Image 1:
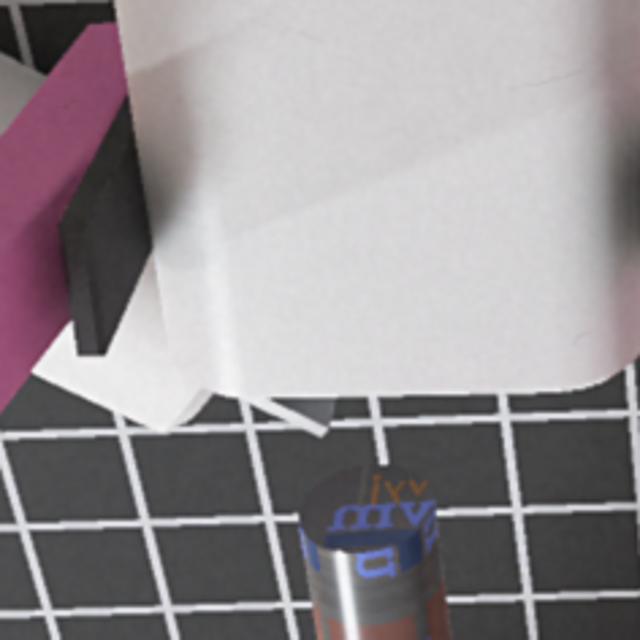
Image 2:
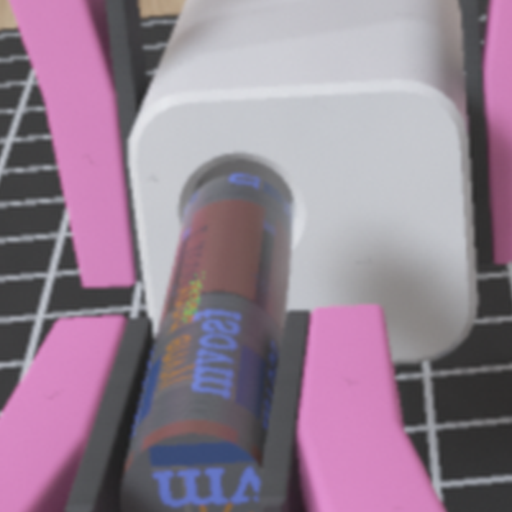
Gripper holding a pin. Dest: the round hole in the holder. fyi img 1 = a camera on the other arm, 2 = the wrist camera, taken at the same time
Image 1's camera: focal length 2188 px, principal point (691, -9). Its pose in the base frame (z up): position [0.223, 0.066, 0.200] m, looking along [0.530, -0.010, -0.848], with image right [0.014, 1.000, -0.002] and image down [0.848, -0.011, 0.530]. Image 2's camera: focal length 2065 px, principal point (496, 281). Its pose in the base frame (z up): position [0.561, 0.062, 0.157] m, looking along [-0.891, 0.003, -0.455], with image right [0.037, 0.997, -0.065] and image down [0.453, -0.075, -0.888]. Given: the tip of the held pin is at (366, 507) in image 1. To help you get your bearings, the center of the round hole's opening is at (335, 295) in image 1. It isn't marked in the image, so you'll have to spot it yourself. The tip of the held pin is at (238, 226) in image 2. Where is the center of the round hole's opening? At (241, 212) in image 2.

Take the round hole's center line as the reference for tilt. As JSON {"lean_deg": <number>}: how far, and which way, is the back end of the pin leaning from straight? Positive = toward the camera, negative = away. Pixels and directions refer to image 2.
{"lean_deg": 2}

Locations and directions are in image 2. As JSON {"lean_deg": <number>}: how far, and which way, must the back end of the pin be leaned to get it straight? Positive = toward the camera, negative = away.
{"lean_deg": -2}

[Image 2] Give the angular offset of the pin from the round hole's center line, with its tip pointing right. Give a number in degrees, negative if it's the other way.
-1

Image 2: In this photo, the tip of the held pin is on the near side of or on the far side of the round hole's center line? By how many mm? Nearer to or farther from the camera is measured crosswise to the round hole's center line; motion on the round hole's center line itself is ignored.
5.7 mm to the near side

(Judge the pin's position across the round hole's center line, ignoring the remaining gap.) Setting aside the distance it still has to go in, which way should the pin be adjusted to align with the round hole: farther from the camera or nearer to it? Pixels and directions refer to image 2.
Farther
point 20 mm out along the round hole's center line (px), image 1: (355, 479)
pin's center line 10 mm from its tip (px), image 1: (379, 596)
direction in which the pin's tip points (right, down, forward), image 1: [-0.04, -0.89, -0.45]
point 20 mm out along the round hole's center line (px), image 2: (226, 279)
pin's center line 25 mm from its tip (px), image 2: (224, 316)
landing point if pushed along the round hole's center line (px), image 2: (252, 167)
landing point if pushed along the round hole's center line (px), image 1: (347, 333)
